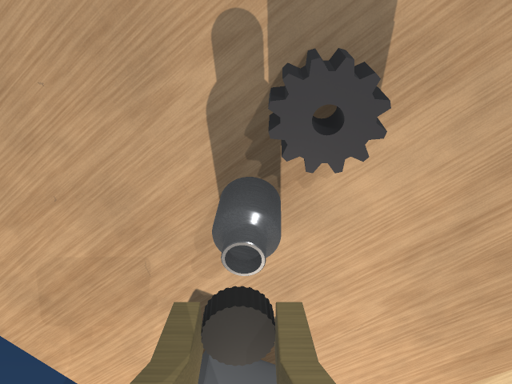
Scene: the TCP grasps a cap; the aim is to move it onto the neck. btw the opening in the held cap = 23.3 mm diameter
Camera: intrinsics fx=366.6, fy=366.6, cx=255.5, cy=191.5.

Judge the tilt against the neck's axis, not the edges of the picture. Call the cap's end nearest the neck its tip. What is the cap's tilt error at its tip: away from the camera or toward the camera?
The tip is off by 10° away from the camera.

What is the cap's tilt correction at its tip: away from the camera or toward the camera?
The tip needs 10° toward the camera.

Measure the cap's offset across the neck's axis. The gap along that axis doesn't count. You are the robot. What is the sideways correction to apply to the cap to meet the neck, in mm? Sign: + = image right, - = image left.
-0.9 mm

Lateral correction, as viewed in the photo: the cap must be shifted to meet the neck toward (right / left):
Left

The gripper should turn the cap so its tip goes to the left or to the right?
So the tip goes to the right.

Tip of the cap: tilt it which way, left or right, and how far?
5° to the right

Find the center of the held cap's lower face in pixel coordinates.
(238, 315)

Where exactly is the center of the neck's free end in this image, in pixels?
(243, 259)

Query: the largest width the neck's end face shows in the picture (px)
43 px

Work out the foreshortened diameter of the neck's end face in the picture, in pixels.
33 px

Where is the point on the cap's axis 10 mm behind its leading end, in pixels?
(238, 333)

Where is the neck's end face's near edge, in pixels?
(245, 242)

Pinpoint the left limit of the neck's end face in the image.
(221, 257)

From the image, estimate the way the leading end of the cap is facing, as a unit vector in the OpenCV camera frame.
[-0.05, -0.36, 0.93]

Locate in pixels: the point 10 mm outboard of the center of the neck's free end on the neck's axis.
(241, 274)

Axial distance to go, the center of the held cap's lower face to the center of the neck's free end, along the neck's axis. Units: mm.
32.1 mm

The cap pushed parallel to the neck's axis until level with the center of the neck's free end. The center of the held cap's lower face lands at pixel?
(245, 262)
